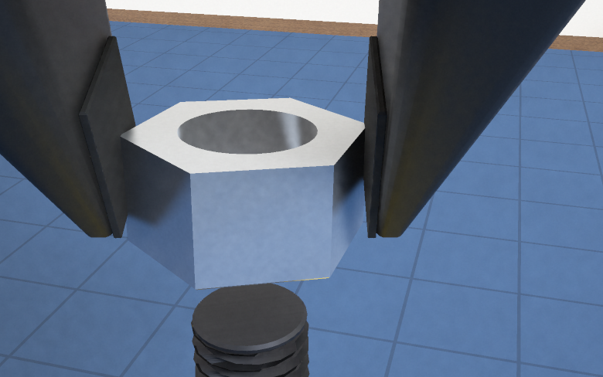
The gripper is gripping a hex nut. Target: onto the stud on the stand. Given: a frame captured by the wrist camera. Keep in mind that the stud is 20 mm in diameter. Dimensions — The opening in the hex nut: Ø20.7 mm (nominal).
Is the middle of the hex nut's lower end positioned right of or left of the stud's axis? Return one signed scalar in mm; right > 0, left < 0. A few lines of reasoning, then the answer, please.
Bottom at [249, 232], stud at [249, 311]
Gap along the axis ≈ 15.9 mm
Pushed straight on, it lands at [252, 316]
Its miss has a component of 2.7 px right
Scale that way ≈ 6.02 px/mm
Offset = 2.7 / 6.02 = 0.4 mm
Answer: 0.4

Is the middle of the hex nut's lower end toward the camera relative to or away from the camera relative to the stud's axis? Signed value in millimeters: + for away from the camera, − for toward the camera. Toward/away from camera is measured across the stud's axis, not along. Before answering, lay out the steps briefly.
Bottom at [249, 232], stud at [249, 311]
Gap along the axis ≈ 15.9 mm
Pushed straight on, it lands at [252, 316]
Its miss has a component of 5.0 px toward the camera
Scale that way ≈ 3.56 px/mm
Offset = 5.0 / 3.56 = 1.4 mm
Answer: -1.4

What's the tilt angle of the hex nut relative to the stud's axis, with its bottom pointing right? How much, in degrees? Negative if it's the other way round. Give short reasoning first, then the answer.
Bottom at [249, 232]
10 mm back along its center line: [248, 173]
If it were straight, that would be at [246, 174]
The difference has a component of 1.7 px right
At about 6.63 px/mm, that's 1.7 / 6.63 = 0.3 mm
Its tail end leans asin(0.3 / 10) = 2° that way, so its bottom points left
Answer: -2

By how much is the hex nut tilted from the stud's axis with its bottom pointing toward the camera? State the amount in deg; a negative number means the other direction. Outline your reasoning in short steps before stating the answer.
If it were straight, the hex nut would be seen about 61° from end-on
It's seen about 63° from end-on
Its tail end leans 63 - 61 = 2° away from the camera, so its bottom points toward the camera
Answer: 2
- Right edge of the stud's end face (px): [303, 308]
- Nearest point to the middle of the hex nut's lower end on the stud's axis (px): [246, 228]
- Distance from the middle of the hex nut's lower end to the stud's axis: 1.5 mm
